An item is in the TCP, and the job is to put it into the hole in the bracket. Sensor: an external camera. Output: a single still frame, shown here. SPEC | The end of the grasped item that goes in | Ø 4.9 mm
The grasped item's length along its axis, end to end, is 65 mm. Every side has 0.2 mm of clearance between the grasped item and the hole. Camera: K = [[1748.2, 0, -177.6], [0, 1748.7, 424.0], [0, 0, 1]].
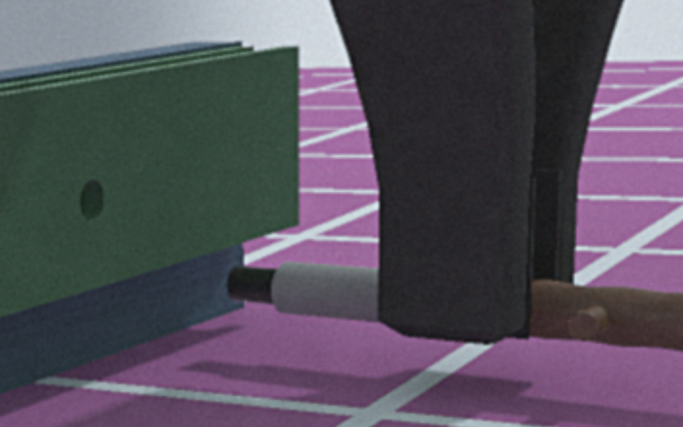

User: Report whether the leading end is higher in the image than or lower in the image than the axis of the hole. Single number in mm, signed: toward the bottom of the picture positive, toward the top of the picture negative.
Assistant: 9.6
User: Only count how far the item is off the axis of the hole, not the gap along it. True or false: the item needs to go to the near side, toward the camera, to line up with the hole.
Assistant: True
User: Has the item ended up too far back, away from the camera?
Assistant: Yes
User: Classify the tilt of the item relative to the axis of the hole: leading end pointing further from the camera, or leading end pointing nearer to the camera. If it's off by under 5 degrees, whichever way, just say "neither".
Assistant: neither
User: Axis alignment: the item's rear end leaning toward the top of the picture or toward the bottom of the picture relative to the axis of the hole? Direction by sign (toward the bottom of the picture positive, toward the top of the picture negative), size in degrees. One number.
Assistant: 0
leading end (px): [235, 283]
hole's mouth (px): [92, 200]
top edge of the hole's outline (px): [93, 179]
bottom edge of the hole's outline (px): [90, 220]
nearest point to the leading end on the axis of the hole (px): [126, 201]
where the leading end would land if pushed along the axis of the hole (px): [202, 280]
